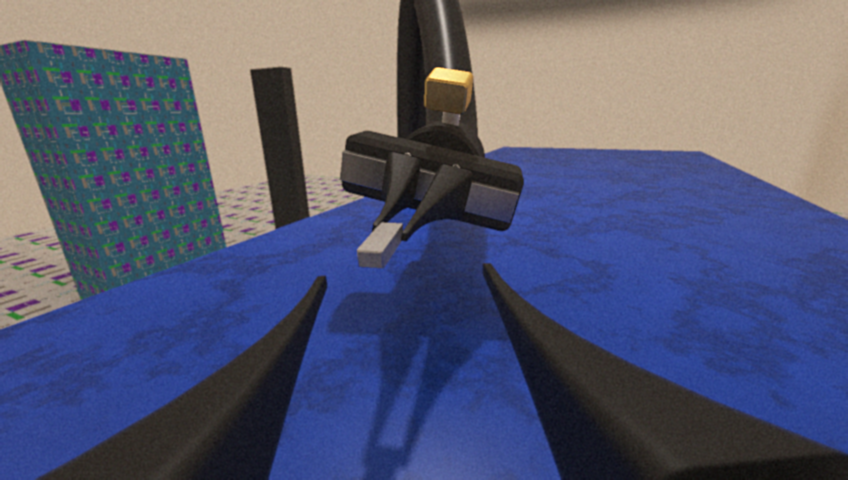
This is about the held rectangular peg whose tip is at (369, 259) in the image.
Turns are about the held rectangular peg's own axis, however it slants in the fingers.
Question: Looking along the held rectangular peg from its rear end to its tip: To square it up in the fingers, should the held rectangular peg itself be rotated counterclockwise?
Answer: Yes
